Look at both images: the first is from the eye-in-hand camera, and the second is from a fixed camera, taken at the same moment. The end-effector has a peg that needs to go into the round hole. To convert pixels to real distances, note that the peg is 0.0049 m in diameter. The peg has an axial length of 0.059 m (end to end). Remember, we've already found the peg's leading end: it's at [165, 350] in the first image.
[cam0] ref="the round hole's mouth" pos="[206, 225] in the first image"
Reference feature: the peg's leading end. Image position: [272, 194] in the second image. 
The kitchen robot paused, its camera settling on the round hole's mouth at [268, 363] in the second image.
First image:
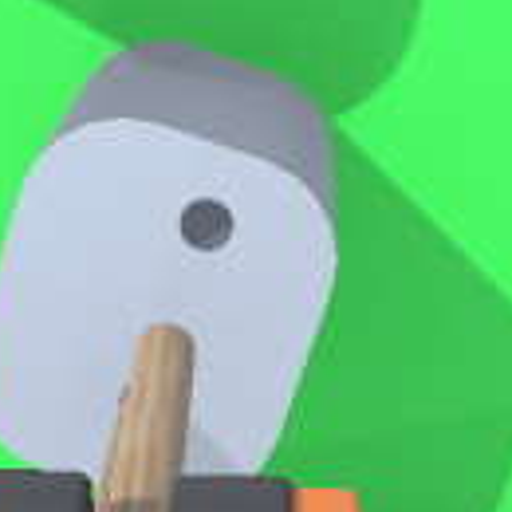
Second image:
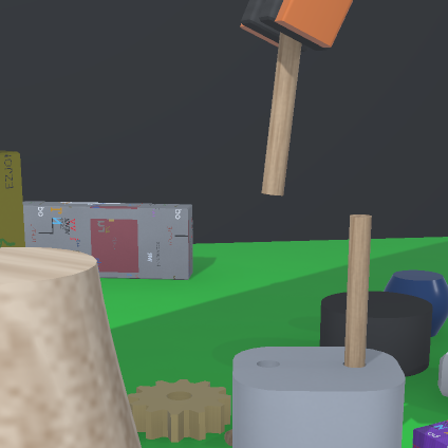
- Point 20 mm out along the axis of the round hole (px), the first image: [194, 281]
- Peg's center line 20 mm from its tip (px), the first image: [148, 470]
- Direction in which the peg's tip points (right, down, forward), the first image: [-0.02, -0.40, 0.92]
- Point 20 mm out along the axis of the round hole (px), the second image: [269, 280]
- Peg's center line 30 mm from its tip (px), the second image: [288, 54]
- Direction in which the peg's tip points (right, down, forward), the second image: [-0.12, 0.97, 0.21]
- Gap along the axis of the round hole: 39.9 mm
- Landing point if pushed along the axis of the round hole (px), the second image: [269, 365]
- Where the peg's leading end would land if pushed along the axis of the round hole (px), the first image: [196, 225]

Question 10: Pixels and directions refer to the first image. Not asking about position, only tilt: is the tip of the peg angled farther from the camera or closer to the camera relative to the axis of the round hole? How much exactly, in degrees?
Closer, 6°

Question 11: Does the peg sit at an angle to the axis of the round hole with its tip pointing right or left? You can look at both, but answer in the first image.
Left

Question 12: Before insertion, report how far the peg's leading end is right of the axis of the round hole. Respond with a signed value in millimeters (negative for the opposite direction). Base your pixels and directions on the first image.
-1.1

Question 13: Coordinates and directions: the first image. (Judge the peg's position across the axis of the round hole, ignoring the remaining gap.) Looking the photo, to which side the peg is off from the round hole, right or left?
Left

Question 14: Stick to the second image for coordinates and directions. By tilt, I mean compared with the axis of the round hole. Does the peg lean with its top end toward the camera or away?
away

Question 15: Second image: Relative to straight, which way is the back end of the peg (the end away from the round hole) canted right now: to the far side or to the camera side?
Far side

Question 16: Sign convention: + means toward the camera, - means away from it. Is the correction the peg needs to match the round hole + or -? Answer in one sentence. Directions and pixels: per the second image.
The correction is -.

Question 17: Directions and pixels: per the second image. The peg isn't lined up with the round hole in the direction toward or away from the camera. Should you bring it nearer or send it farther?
Farther
